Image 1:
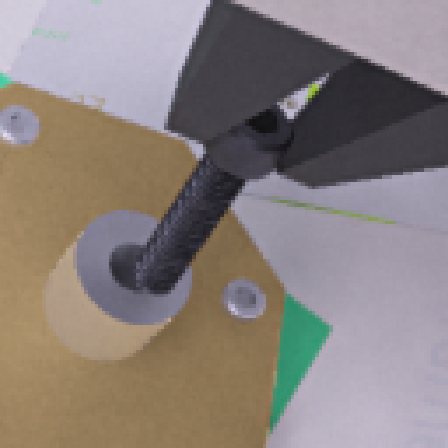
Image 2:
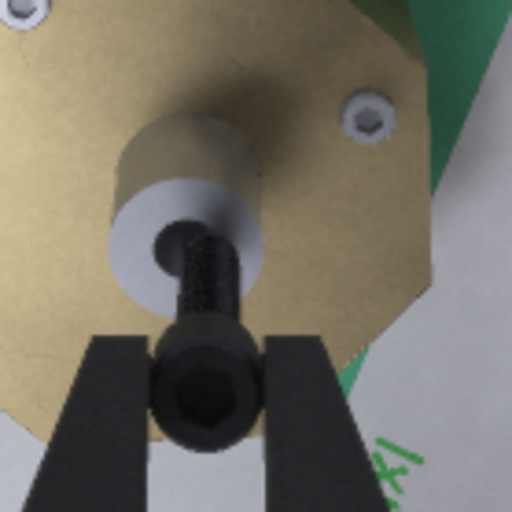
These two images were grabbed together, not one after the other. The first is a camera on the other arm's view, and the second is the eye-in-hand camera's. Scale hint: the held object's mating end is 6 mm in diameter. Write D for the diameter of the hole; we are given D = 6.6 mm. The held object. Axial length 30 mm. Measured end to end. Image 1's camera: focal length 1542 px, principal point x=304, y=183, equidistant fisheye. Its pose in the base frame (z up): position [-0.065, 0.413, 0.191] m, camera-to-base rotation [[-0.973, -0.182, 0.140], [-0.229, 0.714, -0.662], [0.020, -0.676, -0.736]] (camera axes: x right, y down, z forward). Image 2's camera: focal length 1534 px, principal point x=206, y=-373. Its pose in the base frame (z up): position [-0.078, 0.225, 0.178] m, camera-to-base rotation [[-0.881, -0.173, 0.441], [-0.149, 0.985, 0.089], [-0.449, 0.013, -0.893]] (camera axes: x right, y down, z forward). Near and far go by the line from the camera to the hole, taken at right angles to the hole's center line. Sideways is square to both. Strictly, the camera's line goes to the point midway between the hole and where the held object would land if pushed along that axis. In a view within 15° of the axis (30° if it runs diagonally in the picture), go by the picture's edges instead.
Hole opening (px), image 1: x=134, y=267
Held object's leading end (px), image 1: x=153, y=277
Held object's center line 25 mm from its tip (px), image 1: x=239, y=145
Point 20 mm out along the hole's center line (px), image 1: x=196, y=197
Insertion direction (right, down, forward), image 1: [-0.44, 0.44, 0.78]
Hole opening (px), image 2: x=186, y=249
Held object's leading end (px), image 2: x=210, y=262
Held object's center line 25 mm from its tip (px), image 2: x=206, y=370
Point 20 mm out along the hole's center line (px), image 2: x=182, y=385
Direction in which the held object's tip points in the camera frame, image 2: [0.02, 0.06, 1.00]
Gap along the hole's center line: 1 mm
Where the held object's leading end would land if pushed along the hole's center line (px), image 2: x=210, y=257
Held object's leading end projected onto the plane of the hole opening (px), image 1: x=150, y=280
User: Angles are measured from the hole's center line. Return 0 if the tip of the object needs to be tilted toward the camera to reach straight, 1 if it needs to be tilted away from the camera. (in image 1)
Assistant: 1
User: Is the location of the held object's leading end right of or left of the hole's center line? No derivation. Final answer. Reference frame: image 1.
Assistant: Right
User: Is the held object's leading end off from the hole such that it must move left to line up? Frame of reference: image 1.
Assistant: Yes
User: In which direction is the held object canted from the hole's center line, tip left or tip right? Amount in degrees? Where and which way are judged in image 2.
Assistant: Right, 1 degree
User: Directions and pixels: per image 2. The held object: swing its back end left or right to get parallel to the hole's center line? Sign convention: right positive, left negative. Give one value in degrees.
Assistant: 1
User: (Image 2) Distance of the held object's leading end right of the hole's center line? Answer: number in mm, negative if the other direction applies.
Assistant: 2
